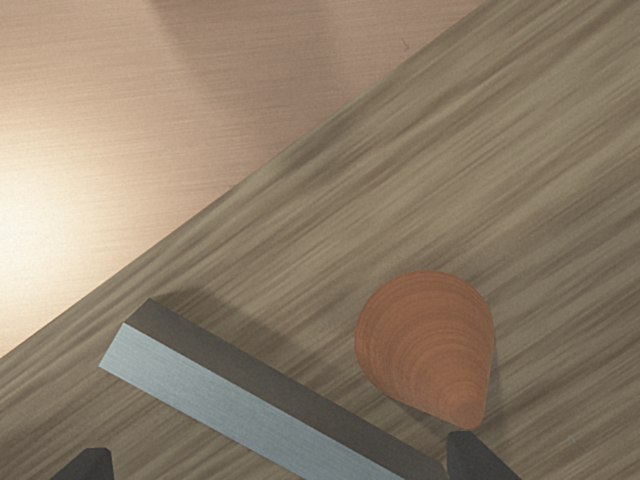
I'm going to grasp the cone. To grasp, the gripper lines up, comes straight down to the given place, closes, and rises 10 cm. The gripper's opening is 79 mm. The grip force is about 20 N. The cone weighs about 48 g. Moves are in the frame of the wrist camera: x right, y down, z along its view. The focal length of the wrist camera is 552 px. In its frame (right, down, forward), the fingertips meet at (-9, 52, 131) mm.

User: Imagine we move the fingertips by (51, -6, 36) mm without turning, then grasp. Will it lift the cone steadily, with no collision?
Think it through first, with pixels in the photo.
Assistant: Open fingertips: (326, 397) and (586, 385)
Their height above the table: 45 mm
Way in: clear.
The fingers overlap it by 15 mm from their tips.
Width at the pads: 19 mm
Once gripped, the pads press on it about 20° from head-on.
Weight: about 48 g
Center of mass: (434, 356), 0 mm horizontally from the middle of where it's gripped
The pads can hold that.
Answer: Yes.
